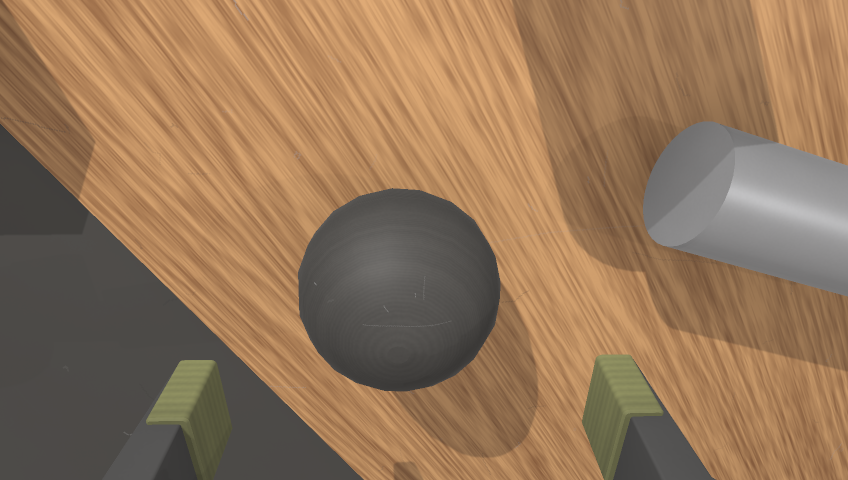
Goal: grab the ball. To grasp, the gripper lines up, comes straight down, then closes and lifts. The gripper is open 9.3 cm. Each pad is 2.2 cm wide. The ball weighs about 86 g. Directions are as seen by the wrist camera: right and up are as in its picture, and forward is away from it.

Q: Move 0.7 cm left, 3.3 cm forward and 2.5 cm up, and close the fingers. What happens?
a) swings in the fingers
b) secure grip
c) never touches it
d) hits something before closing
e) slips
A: b

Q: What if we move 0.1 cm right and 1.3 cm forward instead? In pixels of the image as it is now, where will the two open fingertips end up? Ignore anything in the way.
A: [248, 381] and [577, 376]
